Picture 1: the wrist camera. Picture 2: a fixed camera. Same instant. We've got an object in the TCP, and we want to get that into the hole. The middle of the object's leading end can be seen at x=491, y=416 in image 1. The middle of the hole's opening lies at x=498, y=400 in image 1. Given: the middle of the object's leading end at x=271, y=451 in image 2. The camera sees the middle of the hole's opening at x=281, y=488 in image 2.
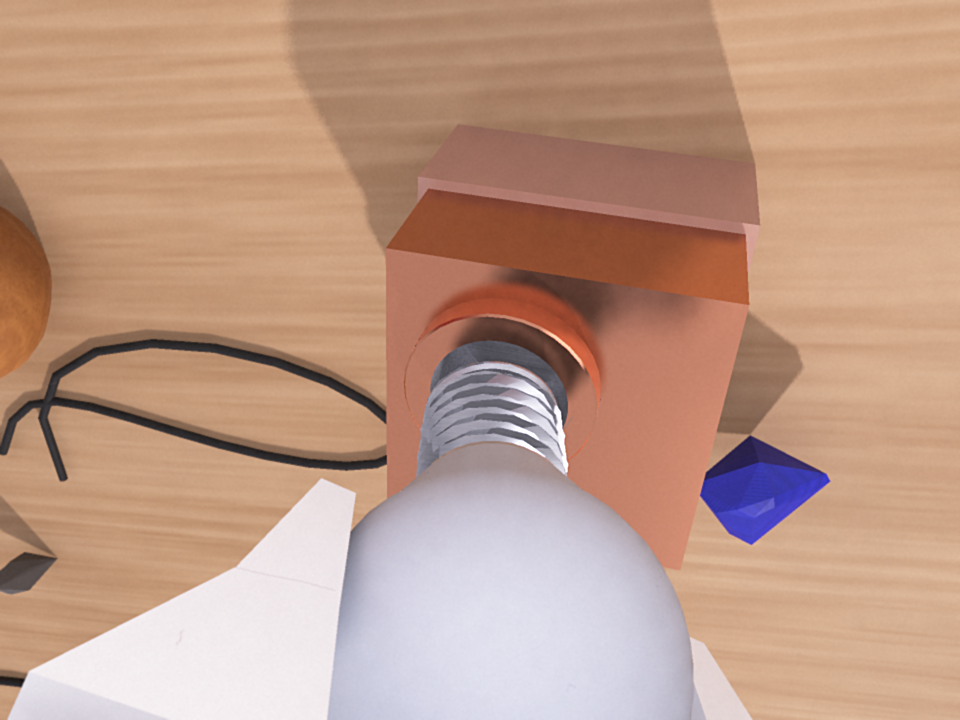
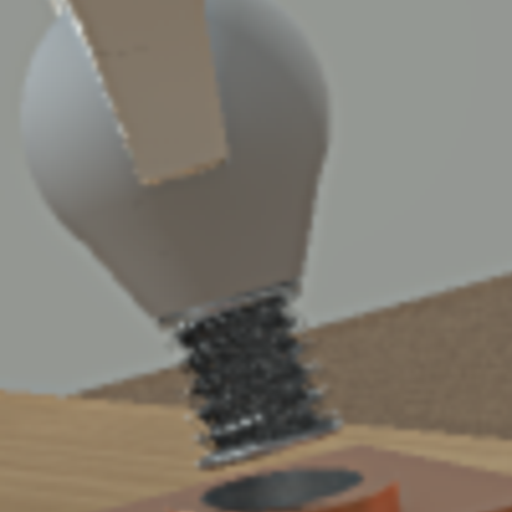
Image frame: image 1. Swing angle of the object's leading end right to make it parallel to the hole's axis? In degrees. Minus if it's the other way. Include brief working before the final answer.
Leading end at x=491, y=416
50 mm back along its center line: x=492, y=622
If it were straight, that would be at x=416, y=625
The difference has a component of 70.5 px right
At about 7.18 px/mm, that's 70.5 / 7.18 = 9.8 mm
Its rear end leans asin(9.8 / 50) = 11° that way, so its leading end points left
So: 11

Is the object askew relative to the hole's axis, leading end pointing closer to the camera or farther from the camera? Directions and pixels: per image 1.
Farther

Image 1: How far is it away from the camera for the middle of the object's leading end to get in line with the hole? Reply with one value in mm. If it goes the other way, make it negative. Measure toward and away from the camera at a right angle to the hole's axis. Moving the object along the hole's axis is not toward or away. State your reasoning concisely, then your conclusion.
Image 1: leading end at x=491, y=416, hole at x=498, y=400
Image 2: leading end at x=271, y=451, hole at x=281, y=488
Let g be the gap along the axis, d the offset away from image 1's camera, and s the offset to the right in image 1
s ≈ -0.1 mm
In image 1 it looks 3.1 mm out along the axis: 0.61 g + 0.79 d = 3.1
In image 2 it looks 6.1 mm out along the axis: 0.98 g + 0.06 d + 0.2 s = 6.1
Solving: g = 6.3 mm, d = -0.9 mm
So: 0.9
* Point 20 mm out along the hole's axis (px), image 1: x=474, y=466
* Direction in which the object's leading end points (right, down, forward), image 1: [0.01, -0.52, 0.86]
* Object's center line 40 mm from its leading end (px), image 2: x=204, y=217
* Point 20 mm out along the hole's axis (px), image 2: x=265, y=369
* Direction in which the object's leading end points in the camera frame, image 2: [0.28, 0.96, -0.08]
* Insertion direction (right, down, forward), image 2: [0.13, 0.99, 0.08]
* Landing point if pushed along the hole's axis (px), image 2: x=276, y=489
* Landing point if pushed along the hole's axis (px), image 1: x=498, y=396
